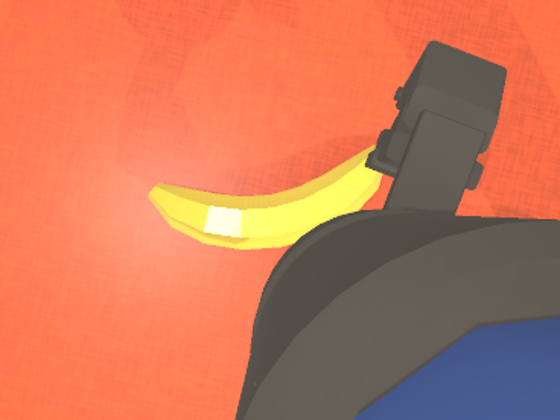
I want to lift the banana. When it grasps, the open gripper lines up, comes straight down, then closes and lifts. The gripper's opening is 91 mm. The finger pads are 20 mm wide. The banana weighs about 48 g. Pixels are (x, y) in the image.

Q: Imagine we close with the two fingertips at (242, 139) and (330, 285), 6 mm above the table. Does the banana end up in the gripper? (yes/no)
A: yes
